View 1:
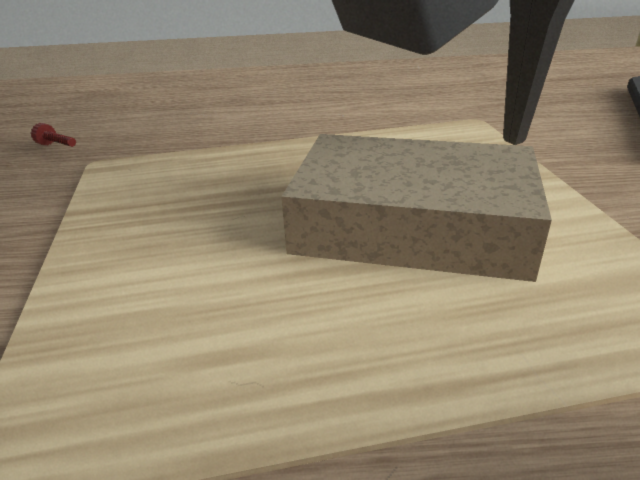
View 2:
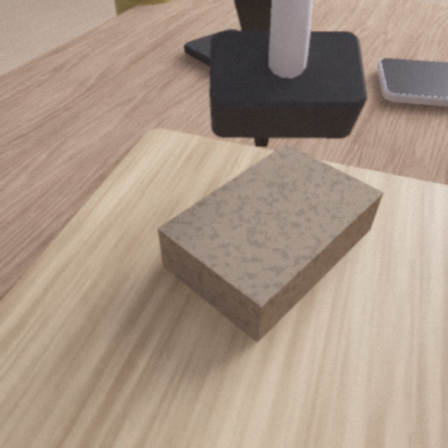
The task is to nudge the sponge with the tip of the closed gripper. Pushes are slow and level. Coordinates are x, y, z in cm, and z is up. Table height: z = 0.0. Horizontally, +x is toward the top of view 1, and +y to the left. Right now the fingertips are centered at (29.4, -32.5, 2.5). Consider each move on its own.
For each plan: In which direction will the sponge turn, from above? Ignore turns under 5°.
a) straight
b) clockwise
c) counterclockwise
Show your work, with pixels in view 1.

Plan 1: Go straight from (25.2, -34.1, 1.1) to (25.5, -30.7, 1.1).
Center of mass: (413, 198)
Path: (574, 206) to (495, 206)
Looking along the push, its line passes 0.1 cm left of the center of mass.
That leaves almost no lever to turn it.
Answer: a

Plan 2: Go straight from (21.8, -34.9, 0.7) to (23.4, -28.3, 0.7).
Center of mass: (413, 198)
Path: (628, 258) to (451, 240)
Looking along the push, its line passes 2.1 cm left of the center of mass.
Pushing on the left turns it clockwise.
Answer: b
